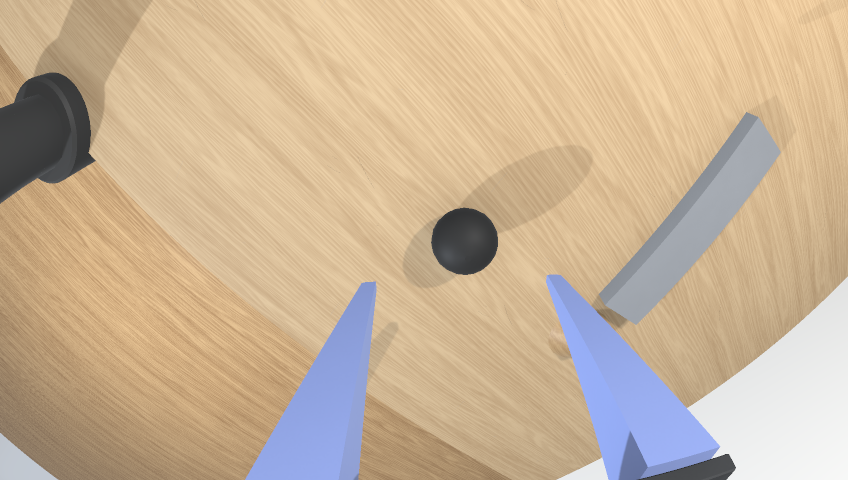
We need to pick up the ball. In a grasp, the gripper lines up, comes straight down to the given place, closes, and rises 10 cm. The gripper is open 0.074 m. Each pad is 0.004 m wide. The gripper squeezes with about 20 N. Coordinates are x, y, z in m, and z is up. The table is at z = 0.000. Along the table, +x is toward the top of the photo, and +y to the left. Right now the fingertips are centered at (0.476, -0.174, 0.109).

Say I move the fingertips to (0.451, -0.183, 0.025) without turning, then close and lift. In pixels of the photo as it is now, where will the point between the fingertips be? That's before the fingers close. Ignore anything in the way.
(462, 238)

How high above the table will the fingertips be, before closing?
0.025 m

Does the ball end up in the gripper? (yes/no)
yes

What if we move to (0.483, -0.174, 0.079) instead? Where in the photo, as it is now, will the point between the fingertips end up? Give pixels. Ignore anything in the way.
(457, 234)

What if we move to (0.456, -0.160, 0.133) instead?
(429, 357)

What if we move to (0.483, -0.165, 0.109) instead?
(439, 270)

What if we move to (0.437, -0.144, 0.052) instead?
(398, 281)

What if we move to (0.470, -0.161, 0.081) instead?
(429, 259)

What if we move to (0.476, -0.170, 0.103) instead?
(451, 274)

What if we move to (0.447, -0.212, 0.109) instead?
(537, 330)

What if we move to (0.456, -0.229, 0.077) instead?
(556, 276)
